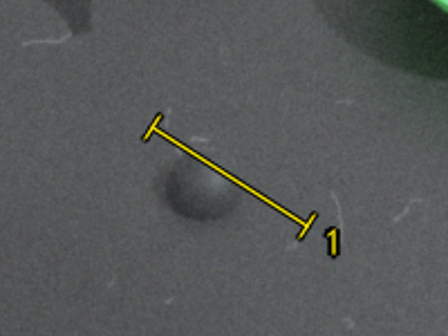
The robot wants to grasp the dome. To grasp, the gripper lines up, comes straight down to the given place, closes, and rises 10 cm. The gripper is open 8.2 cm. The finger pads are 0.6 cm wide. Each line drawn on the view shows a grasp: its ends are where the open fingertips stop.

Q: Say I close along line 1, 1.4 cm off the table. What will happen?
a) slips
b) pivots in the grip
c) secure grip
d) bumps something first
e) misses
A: a
